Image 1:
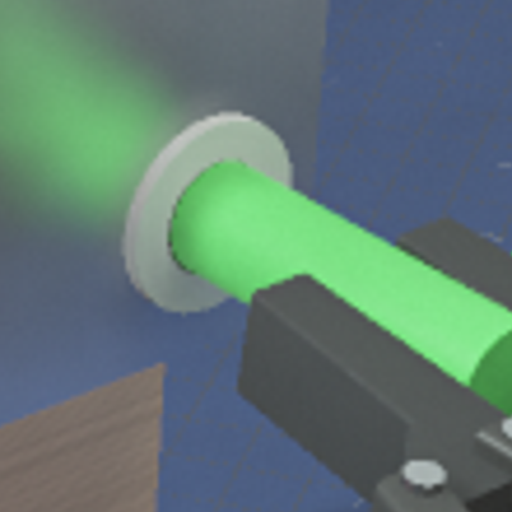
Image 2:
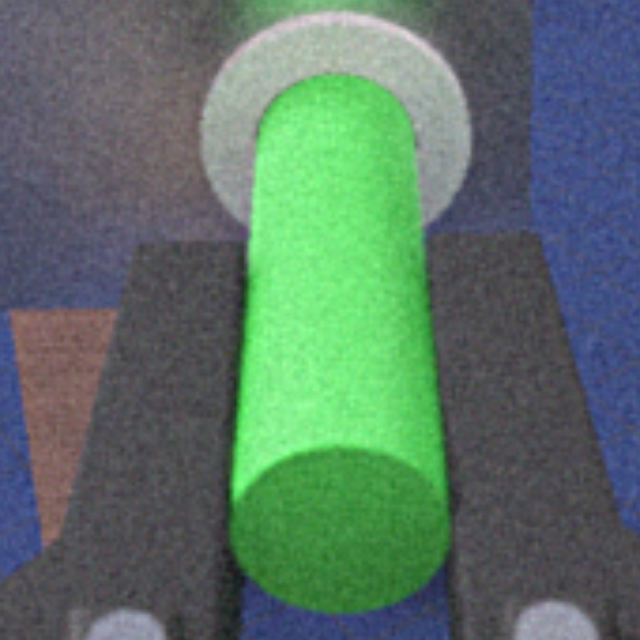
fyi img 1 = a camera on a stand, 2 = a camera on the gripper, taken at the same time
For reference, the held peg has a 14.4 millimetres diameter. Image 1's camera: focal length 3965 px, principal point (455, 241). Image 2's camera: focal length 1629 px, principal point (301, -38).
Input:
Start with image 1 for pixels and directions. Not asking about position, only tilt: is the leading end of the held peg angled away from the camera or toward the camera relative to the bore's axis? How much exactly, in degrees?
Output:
0°
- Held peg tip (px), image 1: (216, 216)
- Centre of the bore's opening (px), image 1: (214, 217)
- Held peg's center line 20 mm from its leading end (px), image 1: (330, 282)
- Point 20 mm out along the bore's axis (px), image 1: (329, 283)
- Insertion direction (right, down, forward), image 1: [-0.70, -0.39, 0.60]
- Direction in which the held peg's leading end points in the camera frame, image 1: [-0.70, -0.39, 0.60]
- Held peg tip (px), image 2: (336, 142)
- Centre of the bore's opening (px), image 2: (335, 143)
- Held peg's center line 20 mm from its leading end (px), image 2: (337, 269)
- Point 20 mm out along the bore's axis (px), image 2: (336, 270)
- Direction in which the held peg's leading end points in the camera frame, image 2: [0.01, -0.42, 0.91]
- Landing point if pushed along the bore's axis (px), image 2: (336, 141)
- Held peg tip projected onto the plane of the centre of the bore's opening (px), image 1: (215, 215)
